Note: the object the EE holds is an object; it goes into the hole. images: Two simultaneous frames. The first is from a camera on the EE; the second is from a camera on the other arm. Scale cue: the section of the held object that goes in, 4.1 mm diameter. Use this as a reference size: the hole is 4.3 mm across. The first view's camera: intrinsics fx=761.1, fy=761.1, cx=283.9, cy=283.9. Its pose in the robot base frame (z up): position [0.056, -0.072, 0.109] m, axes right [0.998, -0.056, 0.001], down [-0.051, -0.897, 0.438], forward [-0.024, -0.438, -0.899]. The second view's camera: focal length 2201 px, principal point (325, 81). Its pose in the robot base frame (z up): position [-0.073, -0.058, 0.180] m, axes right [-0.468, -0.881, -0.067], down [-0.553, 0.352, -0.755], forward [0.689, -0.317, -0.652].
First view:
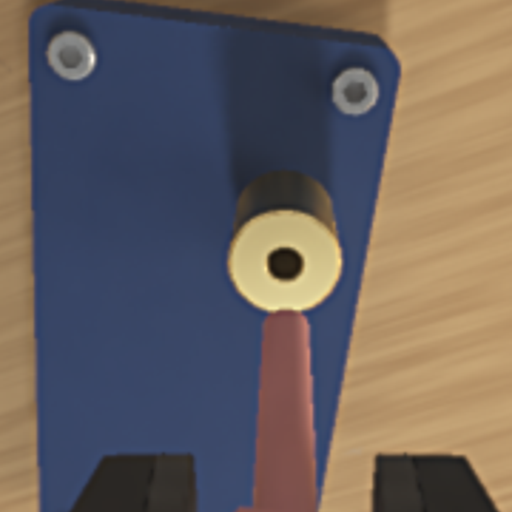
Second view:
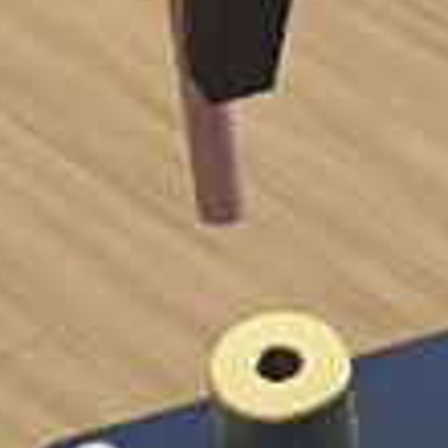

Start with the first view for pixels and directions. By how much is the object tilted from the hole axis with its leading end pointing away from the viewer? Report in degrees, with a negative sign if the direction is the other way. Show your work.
If it were straight, the object would be seen about 29° from end-on
It's seen about 29° from end-on
Its back end leans 29 - 29 = 0°
Answer: 0
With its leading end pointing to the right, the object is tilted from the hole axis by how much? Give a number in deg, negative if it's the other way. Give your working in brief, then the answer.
Leading end at (285, 325)
20 mm back along its center line: (285, 470)
If it were straight, that would be at (286, 470)
The difference has a component of 1.2 px to the left
At about 14.97 px/mm, that's 1.2 / 14.97 = 0.1 mm
Its back end leans asin(0.1 / 20) = 0° that way
Answer: 0
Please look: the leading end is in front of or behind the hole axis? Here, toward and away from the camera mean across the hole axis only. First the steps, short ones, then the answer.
The first view: leading end at (285, 325), hole at (284, 265)
The second view: leading end at (221, 214), hole at (278, 362)
Let g be the gap along the axis, d the offset away from the first view's camera, and s the offset to the right in the first view
s ≈ 0.1 mm
In the first view it looks 5.4 mm out along the axis: 0.42 g + 0.91 d = 5.4
In the second view it looks 13.1 mm out along the axis: 0.67 g + 0.24 d + 0.7 s = 13.1
Solving: g = 20.8 mm, d = -3.6 mm
Answer: in front
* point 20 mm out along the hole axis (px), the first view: (284, 354)
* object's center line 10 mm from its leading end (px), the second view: (210, 128)
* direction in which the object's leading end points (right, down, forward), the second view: [0.07, 0.75, 0.66]
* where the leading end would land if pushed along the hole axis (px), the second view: (243, 375)
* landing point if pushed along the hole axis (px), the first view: (285, 237)
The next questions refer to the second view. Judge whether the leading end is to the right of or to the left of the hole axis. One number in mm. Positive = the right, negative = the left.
-3.3
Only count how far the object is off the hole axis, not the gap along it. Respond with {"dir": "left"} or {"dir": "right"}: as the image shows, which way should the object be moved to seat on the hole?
{"dir": "right"}
